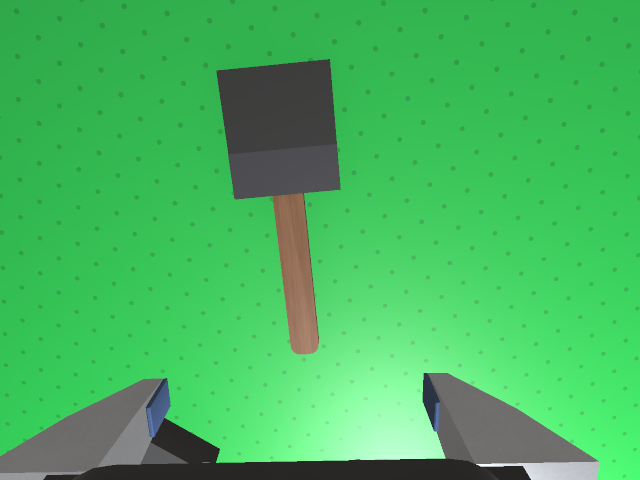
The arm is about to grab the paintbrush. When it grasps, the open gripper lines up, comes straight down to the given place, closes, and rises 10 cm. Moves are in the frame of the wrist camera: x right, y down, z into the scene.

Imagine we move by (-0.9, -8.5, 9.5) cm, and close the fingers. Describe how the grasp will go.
The fingers miss it, and close on air.

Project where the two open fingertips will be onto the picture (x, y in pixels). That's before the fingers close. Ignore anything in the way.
(211, 183) and (367, 179)

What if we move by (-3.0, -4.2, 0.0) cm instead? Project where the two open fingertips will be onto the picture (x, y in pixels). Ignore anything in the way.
(83, 271) and (336, 266)

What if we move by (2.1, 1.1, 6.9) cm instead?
(257, 366) and (431, 362)

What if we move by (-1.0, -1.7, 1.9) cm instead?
(161, 331) and (386, 327)

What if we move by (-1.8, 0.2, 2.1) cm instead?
(143, 377) and (365, 372)
